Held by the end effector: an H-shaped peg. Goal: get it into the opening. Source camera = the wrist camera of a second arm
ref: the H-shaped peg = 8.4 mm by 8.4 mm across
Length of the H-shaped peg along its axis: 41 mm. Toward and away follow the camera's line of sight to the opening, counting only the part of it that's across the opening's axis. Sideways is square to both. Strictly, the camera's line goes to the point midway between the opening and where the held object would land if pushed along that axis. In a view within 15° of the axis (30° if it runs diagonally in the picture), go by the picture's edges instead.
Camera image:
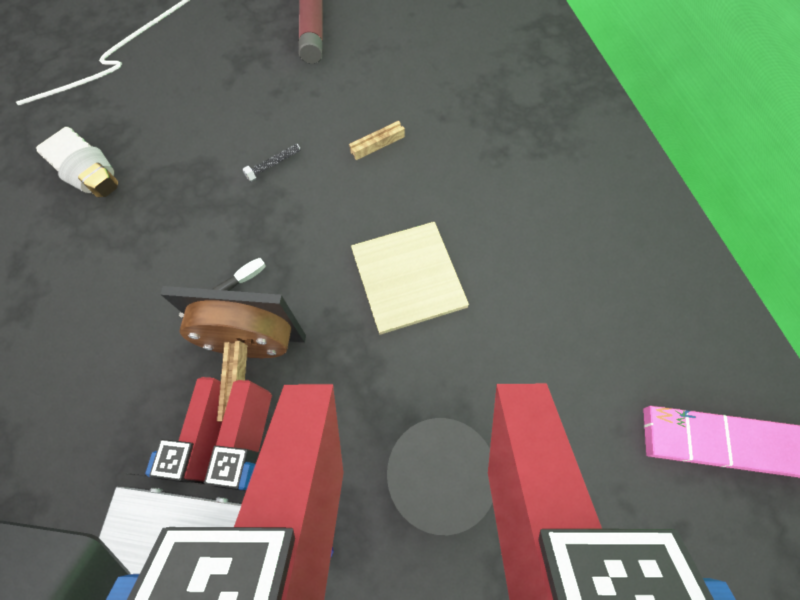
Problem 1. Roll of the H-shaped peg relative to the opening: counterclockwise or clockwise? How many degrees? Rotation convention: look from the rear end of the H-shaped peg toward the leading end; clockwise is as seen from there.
Unclear from this view: somewhere between 5° counterclockwise and 34° counterclockwise. A closer look or another angle would help.
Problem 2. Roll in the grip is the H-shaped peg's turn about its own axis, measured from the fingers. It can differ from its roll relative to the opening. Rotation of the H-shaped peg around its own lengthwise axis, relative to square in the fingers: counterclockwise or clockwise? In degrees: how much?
Unclear from this view: somewhere between 23° clockwise and 6° counterclockwise. I'd look again from closer, or from another side.
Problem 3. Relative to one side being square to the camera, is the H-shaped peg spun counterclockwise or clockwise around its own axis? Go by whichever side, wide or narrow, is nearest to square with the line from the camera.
Counterclockwise
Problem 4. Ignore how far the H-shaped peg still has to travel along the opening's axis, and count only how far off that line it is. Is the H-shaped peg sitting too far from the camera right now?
Yes
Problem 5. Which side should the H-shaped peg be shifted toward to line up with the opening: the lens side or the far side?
the lens side
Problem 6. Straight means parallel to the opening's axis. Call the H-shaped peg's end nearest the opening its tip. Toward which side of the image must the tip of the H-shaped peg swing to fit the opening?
Right
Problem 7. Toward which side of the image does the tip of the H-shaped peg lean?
Left
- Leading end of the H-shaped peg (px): [236, 344]
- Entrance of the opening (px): [246, 341]
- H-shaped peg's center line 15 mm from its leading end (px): [233, 371]
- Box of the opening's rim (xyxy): [236, 338, 256, 344]
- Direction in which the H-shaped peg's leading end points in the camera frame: [-0.06, -0.92, 0.39]
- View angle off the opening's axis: 74°
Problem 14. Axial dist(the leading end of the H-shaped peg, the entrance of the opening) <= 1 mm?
Yes
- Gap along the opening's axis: 1 mm
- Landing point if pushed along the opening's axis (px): [236, 342]
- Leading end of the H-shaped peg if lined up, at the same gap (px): [246, 342]
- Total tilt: 8°
